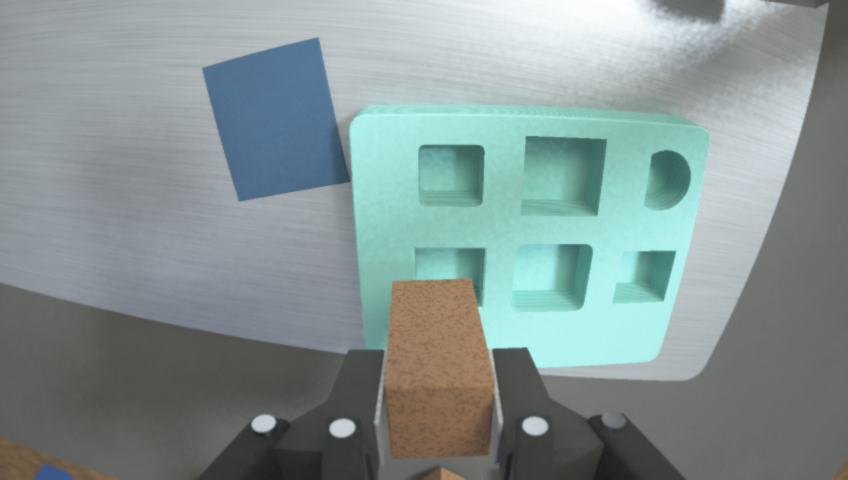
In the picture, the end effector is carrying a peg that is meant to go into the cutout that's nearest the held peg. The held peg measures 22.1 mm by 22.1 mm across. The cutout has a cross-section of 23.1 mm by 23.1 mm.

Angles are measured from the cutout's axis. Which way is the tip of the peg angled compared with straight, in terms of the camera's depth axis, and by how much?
Away from the camera, 3°
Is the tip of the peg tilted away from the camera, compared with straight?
Yes
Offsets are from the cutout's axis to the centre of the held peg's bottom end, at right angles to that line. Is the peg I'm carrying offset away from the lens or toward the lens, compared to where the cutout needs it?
It's offset toward the lens.
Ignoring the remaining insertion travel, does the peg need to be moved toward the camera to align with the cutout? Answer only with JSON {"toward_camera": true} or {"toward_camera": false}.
{"toward_camera": false}
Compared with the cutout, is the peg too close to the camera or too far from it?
Too close
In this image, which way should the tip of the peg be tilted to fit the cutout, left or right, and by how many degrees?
Right, 2 degrees
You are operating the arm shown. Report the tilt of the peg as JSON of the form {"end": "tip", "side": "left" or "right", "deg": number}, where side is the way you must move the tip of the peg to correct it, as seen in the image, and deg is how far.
{"end": "tip", "side": "right", "deg": 2}
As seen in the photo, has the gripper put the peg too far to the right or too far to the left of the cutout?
It has put it too far to the left.
